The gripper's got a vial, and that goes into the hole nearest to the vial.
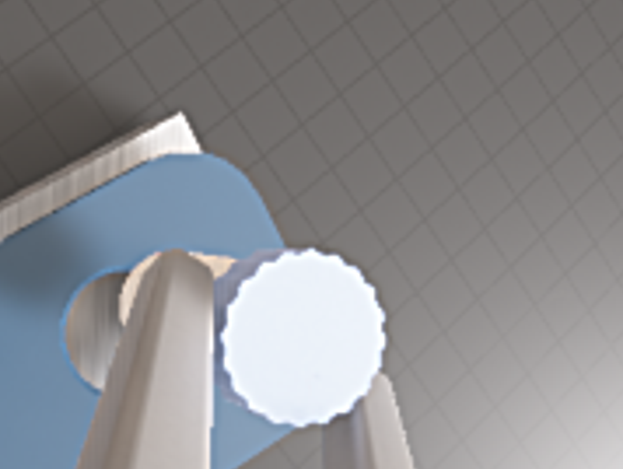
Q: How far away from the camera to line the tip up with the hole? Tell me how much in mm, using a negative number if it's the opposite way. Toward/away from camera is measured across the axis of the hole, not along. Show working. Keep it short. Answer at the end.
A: Tip at (170, 305), hole at (127, 333)
Gap along the axis ≈ 9.0 mm
Pushed straight in, it lands at (146, 301)
Its miss has a component of 12.8 px further from the camera
Scale that way ≈ 7.44 px/mm
Offset = 12.8 / 7.44 = 1.7 mm
Answer: -1.7

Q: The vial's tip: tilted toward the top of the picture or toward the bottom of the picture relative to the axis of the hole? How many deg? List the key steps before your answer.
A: Tip at (170, 305)
30 mm back along its center line: (266, 329)
If it were straight, that would be at (272, 320)
The difference has a component of 10.4 px toward the bottom of the picture
At about 9.93 px/mm, that's 10.4 / 9.93 = 1.0 mm
Its back end leans asin(1.0 / 30) = 2° that way, so its tip points toward the top of the picture
Answer: up, 2°

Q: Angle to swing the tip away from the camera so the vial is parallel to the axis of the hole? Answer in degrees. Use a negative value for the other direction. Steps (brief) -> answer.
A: If it were straight, the vial would be seen about 20° from end-on
It's seen about 19° from end-on
Its back end leans 20 - 19 = 1° nearer to the camera, so its tip points further from the camera
Answer: -1
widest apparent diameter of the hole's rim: 124 px
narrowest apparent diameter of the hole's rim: 118 px
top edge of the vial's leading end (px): (180, 257)
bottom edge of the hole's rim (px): (115, 394)
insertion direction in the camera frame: [-0.41, 0.16, 0.90]
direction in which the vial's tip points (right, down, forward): [-0.39, 0.13, 0.91]
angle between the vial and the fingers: 39°
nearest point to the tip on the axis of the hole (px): (150, 338)
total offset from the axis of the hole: 4.8 mm
